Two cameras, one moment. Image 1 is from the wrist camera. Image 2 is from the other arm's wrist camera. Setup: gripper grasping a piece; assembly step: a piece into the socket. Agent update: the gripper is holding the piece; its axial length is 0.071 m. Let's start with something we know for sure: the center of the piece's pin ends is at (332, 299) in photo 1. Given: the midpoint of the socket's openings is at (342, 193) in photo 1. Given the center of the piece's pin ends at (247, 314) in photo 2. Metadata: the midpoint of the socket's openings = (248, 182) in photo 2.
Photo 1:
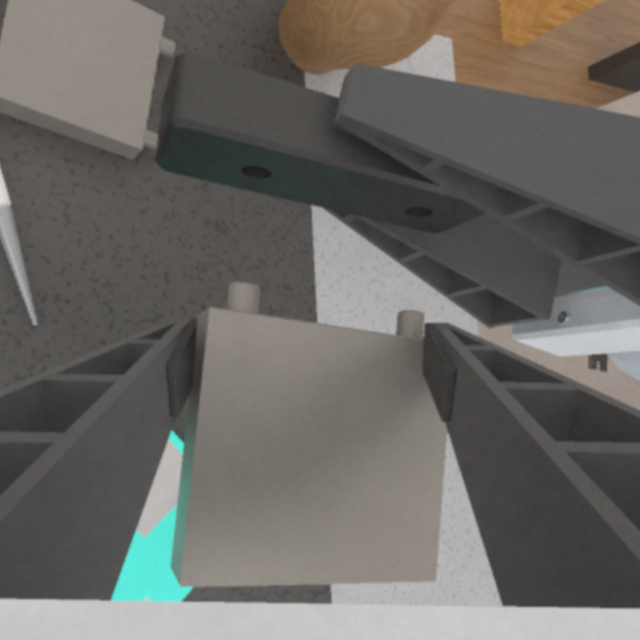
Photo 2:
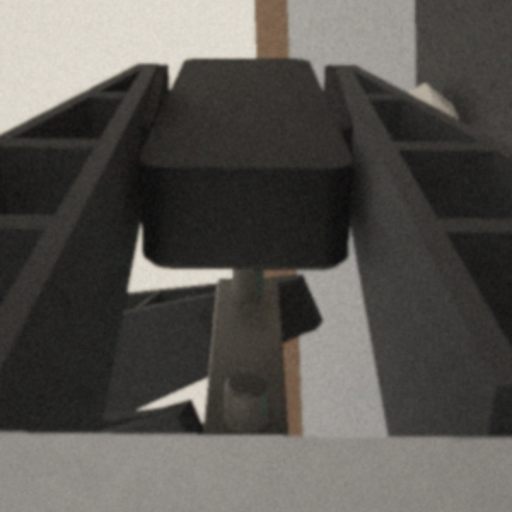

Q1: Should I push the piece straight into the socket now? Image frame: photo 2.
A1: Yes. It's lined up and straight, so push it straight in.
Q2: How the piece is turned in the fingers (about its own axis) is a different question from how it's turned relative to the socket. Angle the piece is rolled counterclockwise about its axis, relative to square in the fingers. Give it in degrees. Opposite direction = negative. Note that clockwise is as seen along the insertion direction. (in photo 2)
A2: -21
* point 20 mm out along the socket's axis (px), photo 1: (335, 267)
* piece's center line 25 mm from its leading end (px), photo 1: (323, 394)
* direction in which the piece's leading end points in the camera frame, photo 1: [0.09, -0.99, 0.08]
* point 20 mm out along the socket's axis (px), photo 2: (247, 276)
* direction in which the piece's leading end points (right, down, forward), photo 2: [0.01, -0.97, -0.25]
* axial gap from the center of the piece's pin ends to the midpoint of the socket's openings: 28.5 mm
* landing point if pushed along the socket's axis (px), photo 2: (248, 182)
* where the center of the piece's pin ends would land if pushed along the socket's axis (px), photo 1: (342, 193)
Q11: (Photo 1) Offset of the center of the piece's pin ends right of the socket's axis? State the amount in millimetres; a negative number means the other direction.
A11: 0.0
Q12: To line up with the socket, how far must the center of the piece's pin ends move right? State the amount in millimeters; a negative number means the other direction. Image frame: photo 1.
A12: 0.0
